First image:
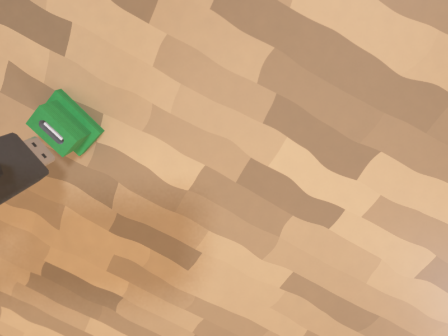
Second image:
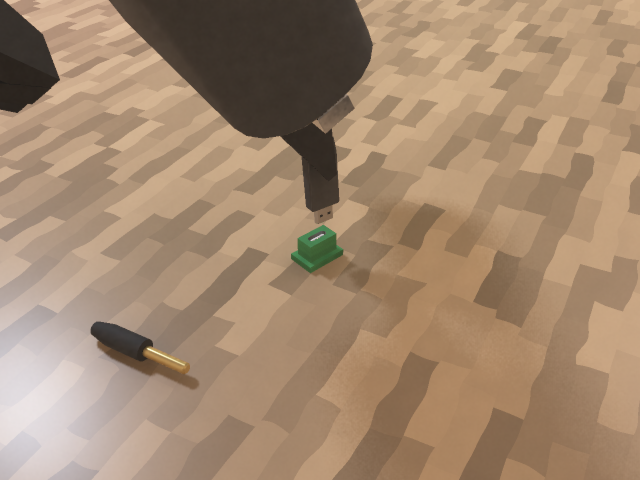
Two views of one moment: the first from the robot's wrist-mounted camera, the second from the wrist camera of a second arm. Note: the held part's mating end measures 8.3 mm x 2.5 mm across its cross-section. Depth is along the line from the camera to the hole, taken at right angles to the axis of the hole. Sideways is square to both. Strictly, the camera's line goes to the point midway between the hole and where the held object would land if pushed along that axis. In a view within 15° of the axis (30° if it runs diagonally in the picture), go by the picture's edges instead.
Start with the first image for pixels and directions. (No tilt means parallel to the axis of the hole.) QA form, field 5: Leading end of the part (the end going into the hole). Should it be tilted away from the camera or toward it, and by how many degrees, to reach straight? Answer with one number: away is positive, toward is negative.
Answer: -5°

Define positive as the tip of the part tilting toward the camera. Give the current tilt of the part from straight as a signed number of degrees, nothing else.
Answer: -5

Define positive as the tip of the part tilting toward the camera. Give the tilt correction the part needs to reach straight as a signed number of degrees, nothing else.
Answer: 5

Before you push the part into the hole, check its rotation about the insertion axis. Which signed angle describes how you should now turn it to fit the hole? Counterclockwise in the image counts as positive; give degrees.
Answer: +8°

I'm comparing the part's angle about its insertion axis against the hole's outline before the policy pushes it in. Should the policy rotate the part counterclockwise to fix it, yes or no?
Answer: Yes.

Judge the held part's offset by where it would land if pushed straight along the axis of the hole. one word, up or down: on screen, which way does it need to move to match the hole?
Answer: up

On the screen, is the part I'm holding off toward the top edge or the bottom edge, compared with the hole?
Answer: bottom
